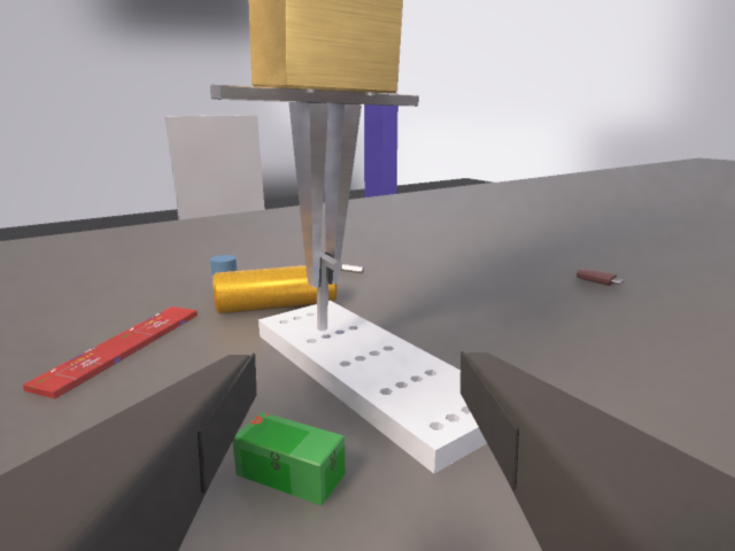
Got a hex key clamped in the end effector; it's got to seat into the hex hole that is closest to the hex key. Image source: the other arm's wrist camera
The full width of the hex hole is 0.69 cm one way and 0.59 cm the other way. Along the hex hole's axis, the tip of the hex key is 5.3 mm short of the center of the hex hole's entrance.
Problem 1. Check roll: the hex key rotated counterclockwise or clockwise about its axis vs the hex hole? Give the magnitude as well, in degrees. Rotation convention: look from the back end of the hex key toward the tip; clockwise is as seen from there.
Can't tell exactly from this view: somewhere between 15° clockwise and 34° counterclockwise. A closer look or another angle would help.
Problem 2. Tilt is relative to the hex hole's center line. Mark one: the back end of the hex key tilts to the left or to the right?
right
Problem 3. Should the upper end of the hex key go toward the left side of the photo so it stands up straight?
Yes
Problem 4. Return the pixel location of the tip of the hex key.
(322, 329)
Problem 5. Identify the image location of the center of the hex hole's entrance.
(326, 336)
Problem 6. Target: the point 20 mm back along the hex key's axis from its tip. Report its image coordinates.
(322, 297)
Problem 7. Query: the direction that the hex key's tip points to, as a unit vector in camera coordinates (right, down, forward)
[-0.04, 0.93, 0.36]
